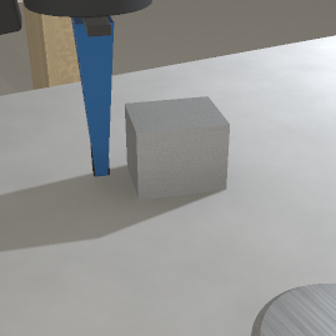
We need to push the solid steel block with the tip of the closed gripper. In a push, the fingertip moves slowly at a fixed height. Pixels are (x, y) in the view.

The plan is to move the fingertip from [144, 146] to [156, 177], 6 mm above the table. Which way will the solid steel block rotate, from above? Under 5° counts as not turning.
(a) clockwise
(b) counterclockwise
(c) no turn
b

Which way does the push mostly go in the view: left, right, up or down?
down
